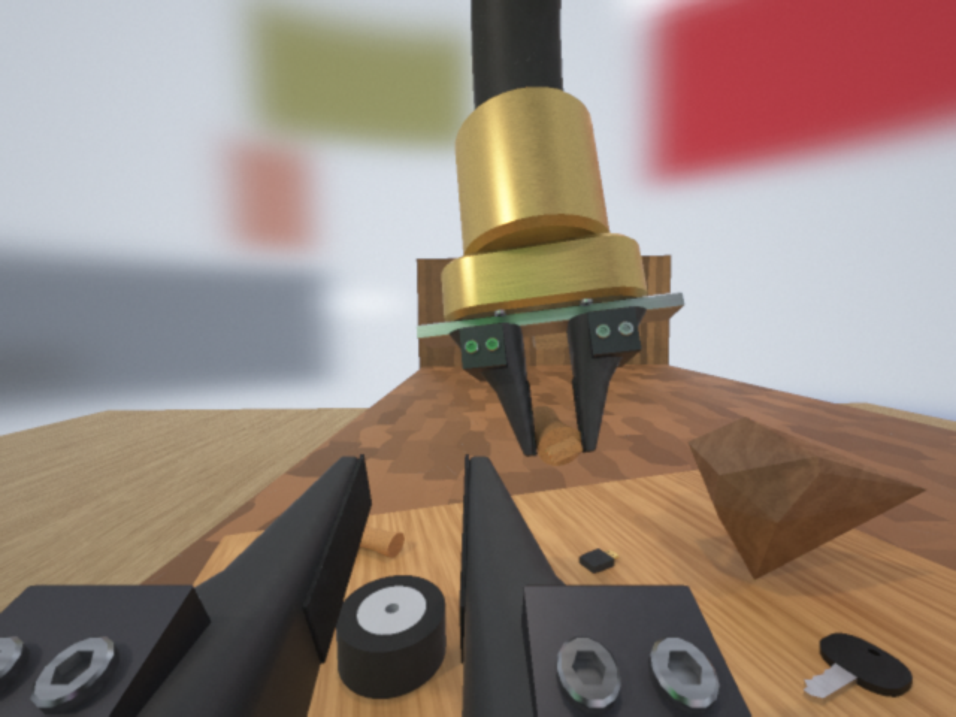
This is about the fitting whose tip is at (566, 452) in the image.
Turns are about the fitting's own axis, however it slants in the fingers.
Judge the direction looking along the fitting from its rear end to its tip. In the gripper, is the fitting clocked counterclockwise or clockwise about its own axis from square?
Clockwise

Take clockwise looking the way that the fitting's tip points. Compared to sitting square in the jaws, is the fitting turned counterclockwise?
No

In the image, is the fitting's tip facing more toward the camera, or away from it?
Toward
